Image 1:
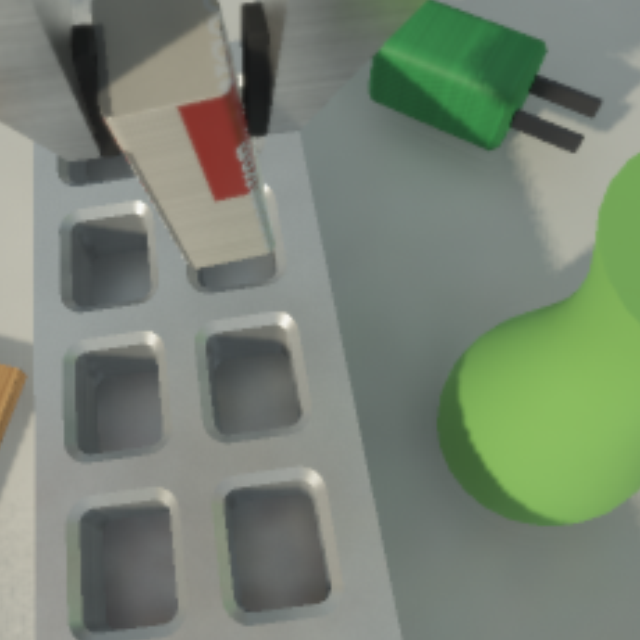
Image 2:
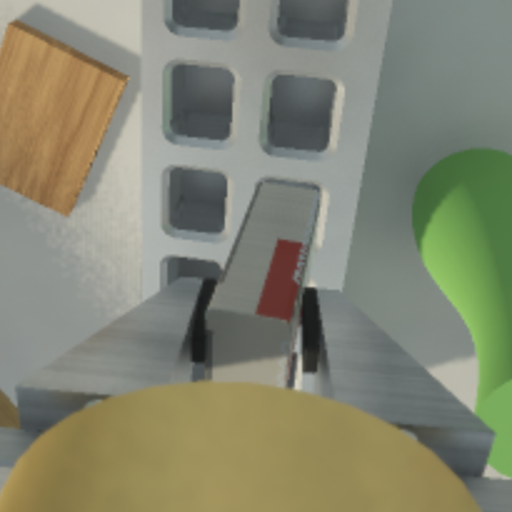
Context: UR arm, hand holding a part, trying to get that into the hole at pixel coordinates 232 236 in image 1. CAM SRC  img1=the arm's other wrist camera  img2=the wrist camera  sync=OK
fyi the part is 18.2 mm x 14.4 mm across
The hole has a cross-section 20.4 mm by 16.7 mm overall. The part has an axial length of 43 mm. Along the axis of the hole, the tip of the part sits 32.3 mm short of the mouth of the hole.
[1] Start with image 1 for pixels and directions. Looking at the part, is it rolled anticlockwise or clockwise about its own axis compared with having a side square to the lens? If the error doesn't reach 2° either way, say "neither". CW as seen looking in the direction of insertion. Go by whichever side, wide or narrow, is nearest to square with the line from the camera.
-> clockwise
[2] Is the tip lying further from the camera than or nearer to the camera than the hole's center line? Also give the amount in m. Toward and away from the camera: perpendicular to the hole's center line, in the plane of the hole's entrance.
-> nearer, 0.0121 m
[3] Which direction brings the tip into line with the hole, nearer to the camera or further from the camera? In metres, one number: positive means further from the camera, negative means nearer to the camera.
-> 0.0121
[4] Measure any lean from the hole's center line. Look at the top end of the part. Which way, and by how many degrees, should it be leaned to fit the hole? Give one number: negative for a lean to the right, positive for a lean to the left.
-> -4.8°
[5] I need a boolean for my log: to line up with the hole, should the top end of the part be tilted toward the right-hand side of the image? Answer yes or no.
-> yes
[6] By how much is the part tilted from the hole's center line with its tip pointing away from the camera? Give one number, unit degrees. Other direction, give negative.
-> 2.2
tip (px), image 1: (223, 211)
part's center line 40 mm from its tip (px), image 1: (164, 57)
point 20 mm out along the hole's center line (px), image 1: (223, 186)
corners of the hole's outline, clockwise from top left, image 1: (187, 200), (264, 188), (279, 274), (197, 286)
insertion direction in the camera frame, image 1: [0.09, 0.44, 0.89]
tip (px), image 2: (286, 220)
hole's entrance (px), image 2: (300, 116)
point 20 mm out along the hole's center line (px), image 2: (295, 148)
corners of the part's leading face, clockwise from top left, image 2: (256, 180), (322, 190), (314, 258), (252, 248)
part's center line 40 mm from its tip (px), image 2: (249, 342)
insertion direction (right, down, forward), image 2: [0.15, -0.46, 0.87]
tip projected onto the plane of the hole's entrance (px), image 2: (294, 158)
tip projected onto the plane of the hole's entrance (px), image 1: (238, 289)
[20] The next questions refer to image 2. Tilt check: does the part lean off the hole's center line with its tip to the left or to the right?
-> right
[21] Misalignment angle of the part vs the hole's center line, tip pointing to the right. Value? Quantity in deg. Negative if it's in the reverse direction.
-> 4.7
